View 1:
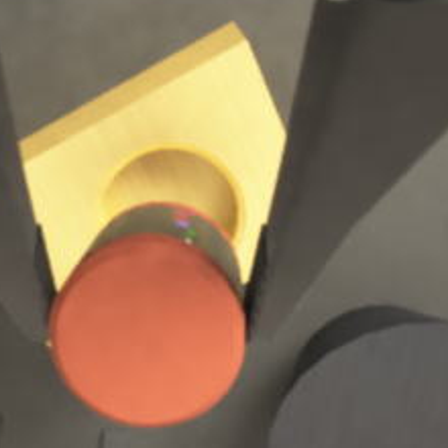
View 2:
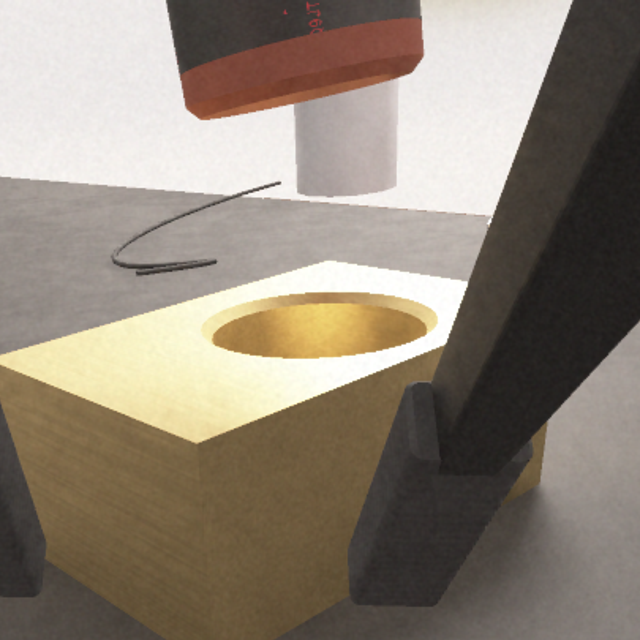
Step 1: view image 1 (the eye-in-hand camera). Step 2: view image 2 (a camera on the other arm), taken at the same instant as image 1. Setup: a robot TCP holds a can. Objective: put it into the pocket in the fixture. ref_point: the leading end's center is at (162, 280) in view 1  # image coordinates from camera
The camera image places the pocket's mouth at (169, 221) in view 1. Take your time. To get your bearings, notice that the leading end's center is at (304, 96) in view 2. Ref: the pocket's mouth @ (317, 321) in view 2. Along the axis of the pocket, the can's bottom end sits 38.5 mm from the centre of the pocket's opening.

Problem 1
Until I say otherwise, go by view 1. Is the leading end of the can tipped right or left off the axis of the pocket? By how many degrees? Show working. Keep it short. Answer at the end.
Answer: Leading end at (162, 280)
30 mm back along its center line: (151, 317)
If it were straight, that would be at (164, 334)
The difference has a component of 11.4 px left
At about 4.57 px/mm, that's 11.4 / 4.57 = 2.5 mm
Its rear end leans asin(2.5 / 30) = 5° that way, so its leading end points right
Final answer: right, 5°

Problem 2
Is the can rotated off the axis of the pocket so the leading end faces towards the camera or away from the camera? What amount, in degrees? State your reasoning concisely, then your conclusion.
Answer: If it were straight, the can would be seen about 23° from end-on
It's seen about 16° from end-on
Its rear end leans 23 - 16 = 7° towards the camera, so its leading end points away from the camera
Final answer: away, 7°
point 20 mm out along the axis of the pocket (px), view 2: (316, 210)
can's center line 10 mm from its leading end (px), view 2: (295, 29)
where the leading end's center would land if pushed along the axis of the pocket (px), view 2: (308, 325)
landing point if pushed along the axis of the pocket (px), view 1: (161, 227)

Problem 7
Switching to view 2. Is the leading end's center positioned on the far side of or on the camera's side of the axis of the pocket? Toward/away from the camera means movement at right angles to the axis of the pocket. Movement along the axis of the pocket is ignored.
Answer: camera's side

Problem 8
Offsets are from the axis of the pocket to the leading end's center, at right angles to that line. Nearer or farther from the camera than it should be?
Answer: nearer
